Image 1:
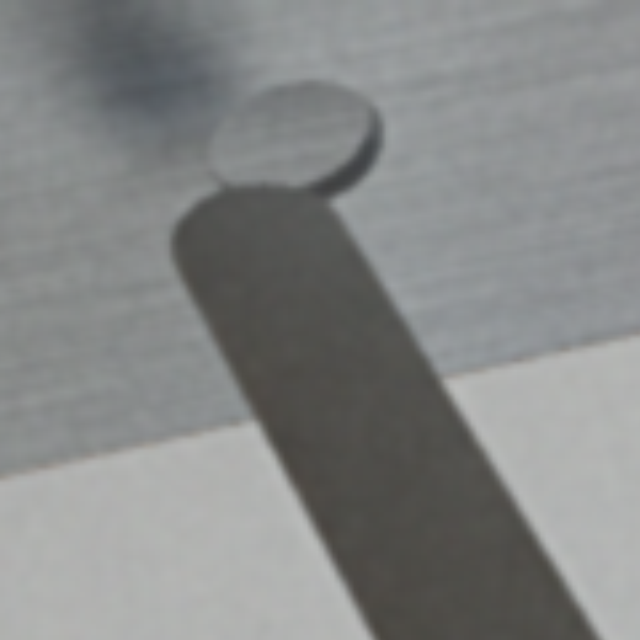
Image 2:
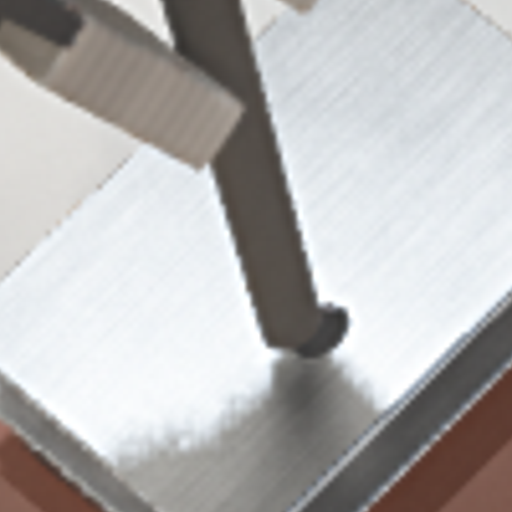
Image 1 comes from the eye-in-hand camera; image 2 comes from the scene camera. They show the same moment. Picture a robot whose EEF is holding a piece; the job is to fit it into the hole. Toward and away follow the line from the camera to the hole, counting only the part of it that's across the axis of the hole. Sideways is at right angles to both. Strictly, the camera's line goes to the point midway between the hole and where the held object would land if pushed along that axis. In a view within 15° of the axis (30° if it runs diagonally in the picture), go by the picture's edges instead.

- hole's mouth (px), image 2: [320, 330]
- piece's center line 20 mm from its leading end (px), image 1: [385, 464]
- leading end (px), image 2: [291, 325]
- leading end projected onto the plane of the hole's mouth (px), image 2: [296, 354]
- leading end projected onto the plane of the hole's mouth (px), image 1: [210, 166]
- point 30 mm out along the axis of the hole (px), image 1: [517, 470]
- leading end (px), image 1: [260, 245]

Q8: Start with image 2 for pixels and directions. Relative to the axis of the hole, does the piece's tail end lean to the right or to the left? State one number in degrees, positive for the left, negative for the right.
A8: 3

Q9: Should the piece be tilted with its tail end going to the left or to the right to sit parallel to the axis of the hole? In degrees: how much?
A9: 3 degrees right
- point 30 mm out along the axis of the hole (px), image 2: [300, 214]

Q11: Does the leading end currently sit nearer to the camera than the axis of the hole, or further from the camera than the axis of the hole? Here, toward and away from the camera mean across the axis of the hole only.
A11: nearer

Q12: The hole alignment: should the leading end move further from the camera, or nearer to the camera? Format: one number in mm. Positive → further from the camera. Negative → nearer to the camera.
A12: 2.8
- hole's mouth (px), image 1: [297, 146]

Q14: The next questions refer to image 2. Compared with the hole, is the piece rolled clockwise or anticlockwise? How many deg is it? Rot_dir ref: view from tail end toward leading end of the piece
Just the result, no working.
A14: 11 degrees clockwise
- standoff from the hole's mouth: 8.0 mm
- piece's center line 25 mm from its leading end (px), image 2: [264, 229]
